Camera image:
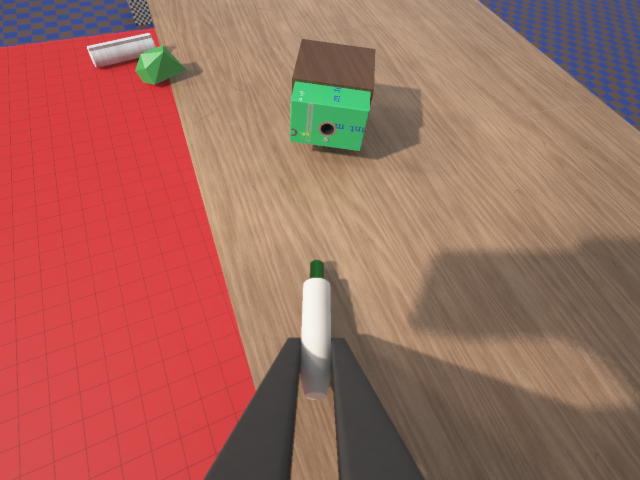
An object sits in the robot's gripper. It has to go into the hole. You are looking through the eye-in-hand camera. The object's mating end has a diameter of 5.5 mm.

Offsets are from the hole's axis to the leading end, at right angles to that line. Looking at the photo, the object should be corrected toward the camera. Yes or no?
Yes
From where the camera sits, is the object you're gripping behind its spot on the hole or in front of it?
Behind
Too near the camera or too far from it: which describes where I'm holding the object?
Too far from it.
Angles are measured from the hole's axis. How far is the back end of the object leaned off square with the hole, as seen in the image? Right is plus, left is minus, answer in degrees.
5°
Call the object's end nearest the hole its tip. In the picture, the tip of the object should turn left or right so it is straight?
right
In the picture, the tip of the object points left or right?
left
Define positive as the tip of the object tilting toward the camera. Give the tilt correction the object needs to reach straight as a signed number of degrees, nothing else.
7
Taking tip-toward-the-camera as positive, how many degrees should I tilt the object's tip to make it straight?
7 degrees
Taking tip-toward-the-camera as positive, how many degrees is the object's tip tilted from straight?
-7 degrees
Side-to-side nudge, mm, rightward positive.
-2.9 mm
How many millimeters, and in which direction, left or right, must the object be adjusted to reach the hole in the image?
2.9 mm, left
